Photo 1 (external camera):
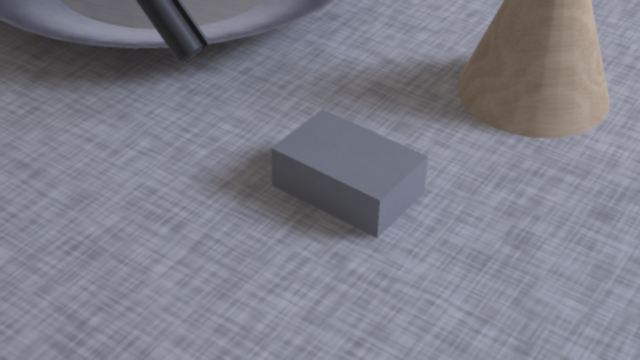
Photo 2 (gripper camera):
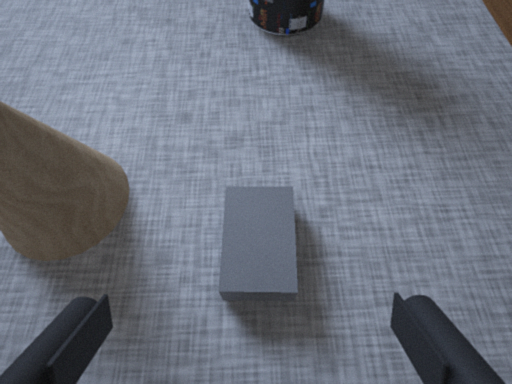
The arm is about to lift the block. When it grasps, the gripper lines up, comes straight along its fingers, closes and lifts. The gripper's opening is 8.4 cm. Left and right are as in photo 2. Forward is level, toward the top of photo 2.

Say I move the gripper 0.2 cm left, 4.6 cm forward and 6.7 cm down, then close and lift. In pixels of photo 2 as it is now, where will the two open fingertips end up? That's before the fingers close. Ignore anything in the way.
(175, 242) and (328, 241)

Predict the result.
It's held firmly, and lifts cleanly.

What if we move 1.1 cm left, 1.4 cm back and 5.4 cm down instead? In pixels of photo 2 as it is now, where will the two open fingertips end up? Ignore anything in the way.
(131, 366) and (328, 366)

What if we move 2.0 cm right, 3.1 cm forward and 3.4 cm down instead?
(204, 250) and (397, 248)
